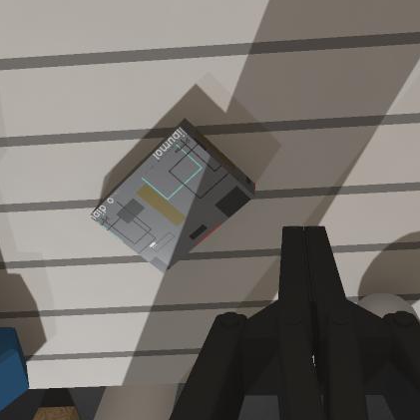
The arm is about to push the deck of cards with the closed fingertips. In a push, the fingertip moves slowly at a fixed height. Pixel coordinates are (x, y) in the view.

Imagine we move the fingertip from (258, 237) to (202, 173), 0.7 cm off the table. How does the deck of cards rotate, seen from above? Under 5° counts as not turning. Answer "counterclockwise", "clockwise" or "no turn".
counterclockwise
